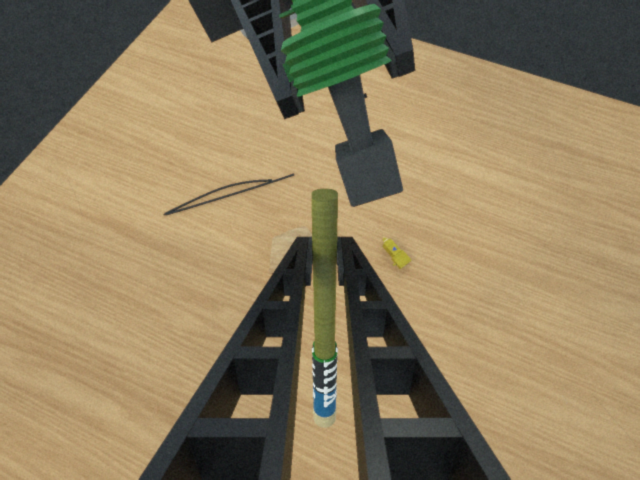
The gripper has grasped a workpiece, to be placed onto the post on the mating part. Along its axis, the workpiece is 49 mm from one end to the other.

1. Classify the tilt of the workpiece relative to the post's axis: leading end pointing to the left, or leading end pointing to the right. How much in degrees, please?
right, 19°
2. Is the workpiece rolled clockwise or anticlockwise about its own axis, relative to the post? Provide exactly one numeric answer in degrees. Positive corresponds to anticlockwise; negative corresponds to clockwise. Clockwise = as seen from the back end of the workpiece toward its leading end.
-1
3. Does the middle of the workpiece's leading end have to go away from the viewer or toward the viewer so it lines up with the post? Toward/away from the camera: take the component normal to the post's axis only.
away
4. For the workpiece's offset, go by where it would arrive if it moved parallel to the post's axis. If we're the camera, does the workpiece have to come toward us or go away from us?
away from us
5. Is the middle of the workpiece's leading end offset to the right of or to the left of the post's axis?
right
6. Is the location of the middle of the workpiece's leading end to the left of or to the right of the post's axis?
right
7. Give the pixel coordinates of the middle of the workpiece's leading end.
[373, 188]
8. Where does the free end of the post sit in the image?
[324, 194]
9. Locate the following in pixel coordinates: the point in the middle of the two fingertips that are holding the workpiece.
[344, 86]
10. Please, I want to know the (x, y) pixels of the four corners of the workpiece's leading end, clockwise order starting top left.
[348, 185], [392, 171], [404, 191], [351, 208]
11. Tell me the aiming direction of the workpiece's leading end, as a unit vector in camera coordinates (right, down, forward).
[0.33, 0.83, 0.46]
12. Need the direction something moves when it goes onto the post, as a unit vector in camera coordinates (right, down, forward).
[0.00, 0.87, 0.49]
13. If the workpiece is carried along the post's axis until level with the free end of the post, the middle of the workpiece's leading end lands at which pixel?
[372, 204]
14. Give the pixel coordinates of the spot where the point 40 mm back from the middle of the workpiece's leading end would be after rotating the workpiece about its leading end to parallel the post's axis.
[387, 12]
